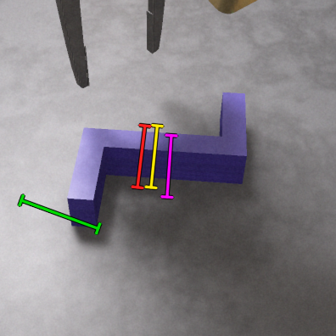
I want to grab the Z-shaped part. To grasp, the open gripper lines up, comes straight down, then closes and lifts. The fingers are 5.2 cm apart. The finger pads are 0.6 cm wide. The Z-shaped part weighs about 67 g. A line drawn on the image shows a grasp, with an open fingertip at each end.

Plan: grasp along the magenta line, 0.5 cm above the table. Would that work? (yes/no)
yes
